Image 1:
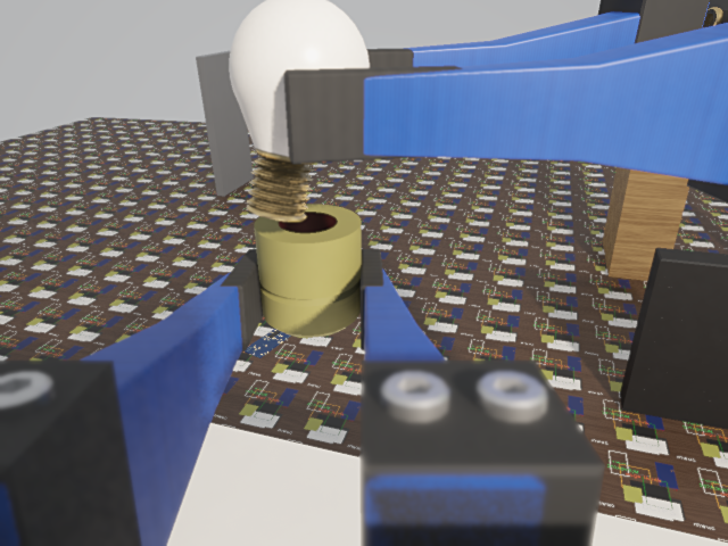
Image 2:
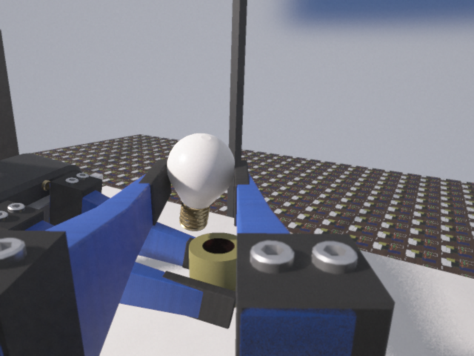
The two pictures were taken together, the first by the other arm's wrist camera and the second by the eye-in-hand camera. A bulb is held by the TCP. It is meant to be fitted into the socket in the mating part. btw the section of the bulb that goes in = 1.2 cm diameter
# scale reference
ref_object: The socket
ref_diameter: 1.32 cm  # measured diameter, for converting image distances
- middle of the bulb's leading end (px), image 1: [275, 214]
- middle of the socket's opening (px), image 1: [308, 222]
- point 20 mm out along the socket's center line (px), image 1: [303, 131]
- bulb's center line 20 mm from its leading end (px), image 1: [293, 110]
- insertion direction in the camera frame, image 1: [0.00, 0.89, 0.46]
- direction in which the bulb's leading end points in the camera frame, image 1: [-0.21, 0.94, 0.26]
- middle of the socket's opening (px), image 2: [218, 245]
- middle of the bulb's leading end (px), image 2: [193, 222]
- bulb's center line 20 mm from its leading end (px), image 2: [199, 182]
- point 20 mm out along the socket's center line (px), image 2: [219, 199]
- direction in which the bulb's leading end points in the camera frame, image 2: [-0.18, 0.83, 0.52]
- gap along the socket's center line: 6 mm
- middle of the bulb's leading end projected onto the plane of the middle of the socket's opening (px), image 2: [193, 236]
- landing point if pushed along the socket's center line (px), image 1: [278, 244]

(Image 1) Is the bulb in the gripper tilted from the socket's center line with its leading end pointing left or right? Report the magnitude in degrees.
14° left

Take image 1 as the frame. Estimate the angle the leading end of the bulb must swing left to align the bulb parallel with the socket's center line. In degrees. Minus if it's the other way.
-14

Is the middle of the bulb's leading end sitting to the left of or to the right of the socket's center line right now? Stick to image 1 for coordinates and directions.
left

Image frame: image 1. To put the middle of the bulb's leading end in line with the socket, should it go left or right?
right

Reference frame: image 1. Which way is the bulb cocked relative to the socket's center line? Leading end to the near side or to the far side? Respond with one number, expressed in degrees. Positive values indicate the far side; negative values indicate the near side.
-10

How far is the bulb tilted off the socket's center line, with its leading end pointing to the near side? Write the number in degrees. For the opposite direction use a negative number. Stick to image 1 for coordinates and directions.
10

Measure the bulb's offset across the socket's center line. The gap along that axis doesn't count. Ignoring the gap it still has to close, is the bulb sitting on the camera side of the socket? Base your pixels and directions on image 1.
Yes

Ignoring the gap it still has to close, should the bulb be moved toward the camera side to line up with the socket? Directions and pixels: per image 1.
No
